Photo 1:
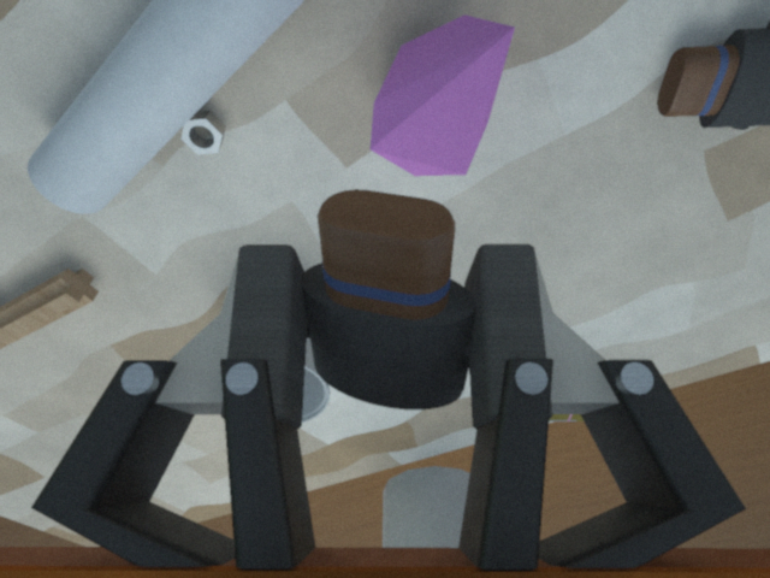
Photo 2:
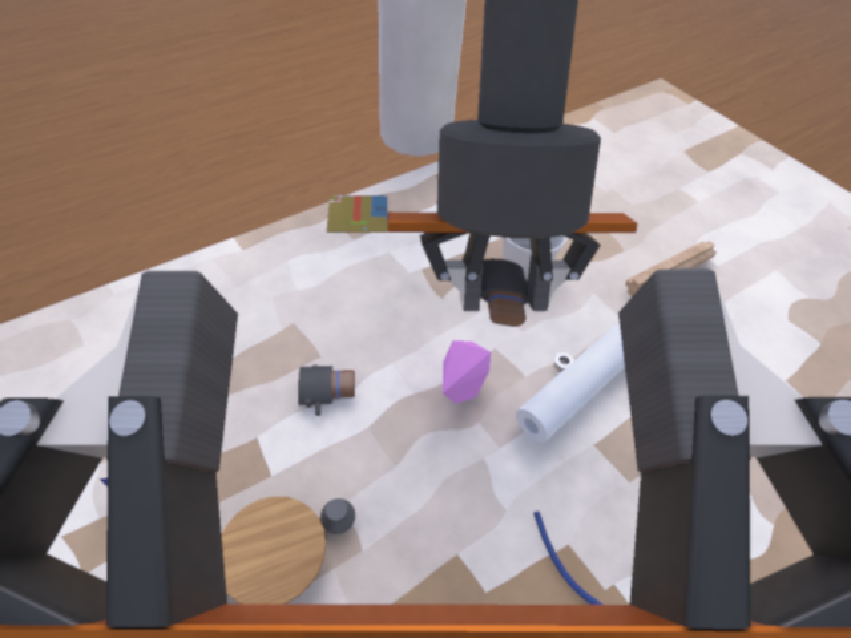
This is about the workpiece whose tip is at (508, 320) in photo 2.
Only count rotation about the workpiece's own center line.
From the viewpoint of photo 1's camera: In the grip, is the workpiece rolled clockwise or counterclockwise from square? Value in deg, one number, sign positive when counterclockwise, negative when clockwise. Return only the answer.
-16
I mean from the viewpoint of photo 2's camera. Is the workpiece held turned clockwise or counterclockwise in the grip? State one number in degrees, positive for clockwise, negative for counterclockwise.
16
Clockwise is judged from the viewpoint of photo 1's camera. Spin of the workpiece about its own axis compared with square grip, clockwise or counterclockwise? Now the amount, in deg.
Clockwise, 16°
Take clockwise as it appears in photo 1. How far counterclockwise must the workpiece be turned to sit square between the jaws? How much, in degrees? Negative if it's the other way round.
16
